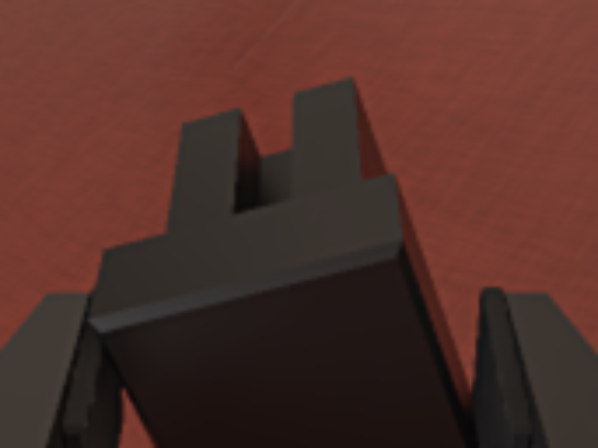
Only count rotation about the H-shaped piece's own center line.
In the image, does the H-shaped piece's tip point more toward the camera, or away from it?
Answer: Away
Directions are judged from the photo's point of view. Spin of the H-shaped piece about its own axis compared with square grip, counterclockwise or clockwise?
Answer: Counterclockwise
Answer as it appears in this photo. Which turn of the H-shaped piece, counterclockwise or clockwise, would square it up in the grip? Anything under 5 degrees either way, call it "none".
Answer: Clockwise
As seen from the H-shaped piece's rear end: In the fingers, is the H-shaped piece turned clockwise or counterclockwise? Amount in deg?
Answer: 18 degrees counterclockwise
